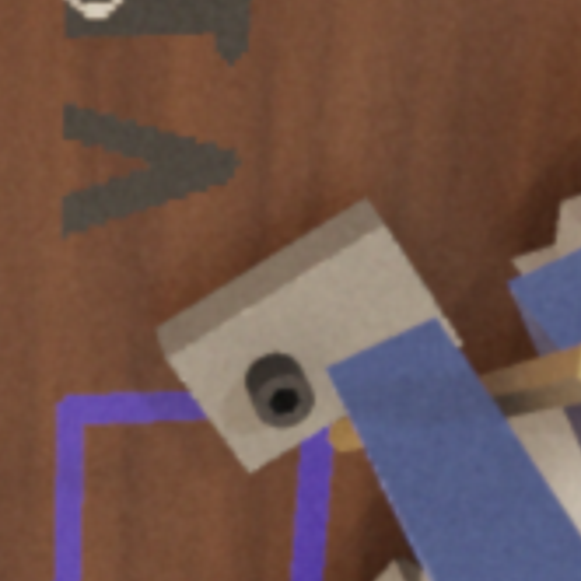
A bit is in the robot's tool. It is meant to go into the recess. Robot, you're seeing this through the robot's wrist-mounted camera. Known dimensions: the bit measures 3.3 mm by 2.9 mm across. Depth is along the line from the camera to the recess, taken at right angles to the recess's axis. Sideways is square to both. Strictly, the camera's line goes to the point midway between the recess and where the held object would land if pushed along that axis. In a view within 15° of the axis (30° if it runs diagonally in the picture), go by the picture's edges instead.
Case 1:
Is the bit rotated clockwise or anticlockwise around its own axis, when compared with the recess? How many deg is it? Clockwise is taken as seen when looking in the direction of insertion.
Can't tell exactly from this view: somewhere between 5° clockwise and 26° anticlockwise. A closer look or another angle would help.
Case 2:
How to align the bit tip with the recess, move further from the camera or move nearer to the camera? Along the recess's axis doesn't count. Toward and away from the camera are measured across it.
further
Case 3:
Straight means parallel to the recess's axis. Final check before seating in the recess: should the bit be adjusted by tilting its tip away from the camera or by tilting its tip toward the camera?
It should be adjusted by tilting its tip 33° toward the camera.
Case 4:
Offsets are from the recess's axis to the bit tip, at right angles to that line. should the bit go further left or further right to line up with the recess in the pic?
further left
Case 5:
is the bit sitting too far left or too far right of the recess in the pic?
too far right
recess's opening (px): (284, 402)
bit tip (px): (343, 435)
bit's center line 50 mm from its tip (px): (459, 405)
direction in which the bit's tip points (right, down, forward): [0.05, 0.22, 0.97]
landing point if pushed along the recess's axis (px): (294, 339)
